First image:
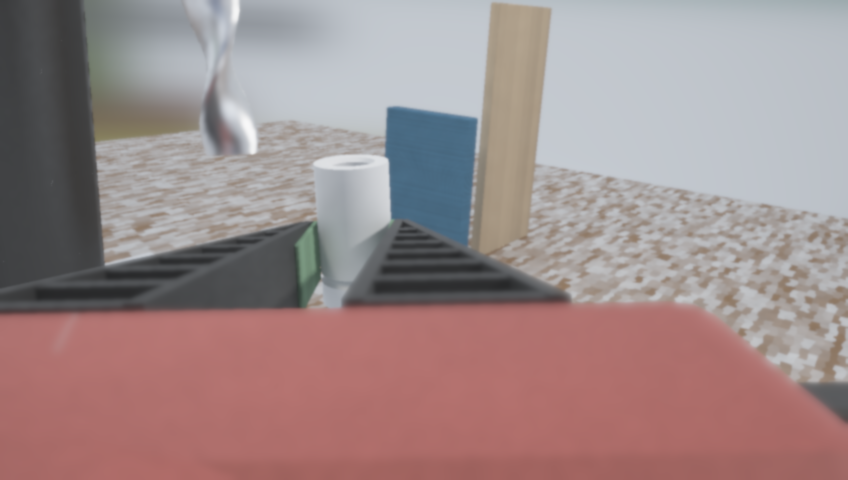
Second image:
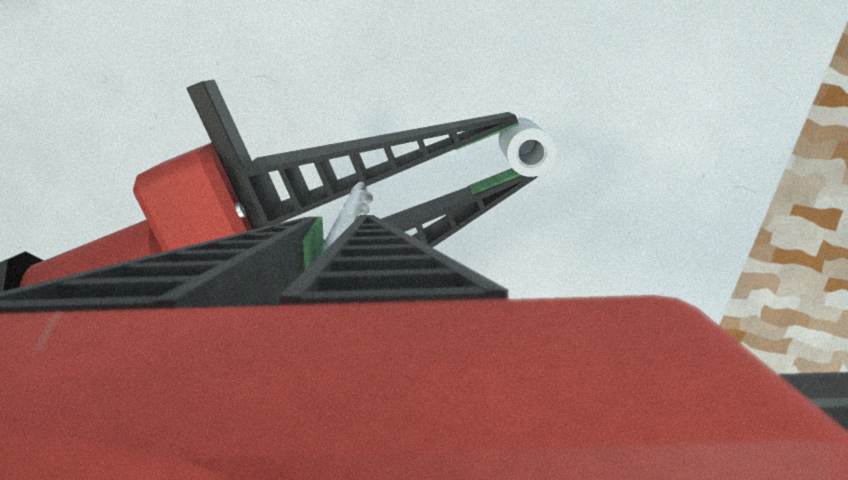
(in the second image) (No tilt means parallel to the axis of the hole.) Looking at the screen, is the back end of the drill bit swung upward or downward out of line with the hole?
upward
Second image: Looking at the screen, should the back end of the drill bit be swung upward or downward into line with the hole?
downward
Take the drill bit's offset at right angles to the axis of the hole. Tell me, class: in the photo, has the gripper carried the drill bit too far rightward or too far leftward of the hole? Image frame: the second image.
It has carried it too far leftward.
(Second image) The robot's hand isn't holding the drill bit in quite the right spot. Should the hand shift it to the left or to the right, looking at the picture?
It should shift it to the right.
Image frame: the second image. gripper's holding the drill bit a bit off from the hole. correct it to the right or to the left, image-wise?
to the right
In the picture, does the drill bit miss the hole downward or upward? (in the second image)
It misses downward in the picture.
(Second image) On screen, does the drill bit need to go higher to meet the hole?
Yes
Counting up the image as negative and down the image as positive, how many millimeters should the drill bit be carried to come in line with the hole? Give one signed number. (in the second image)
-10.5 mm
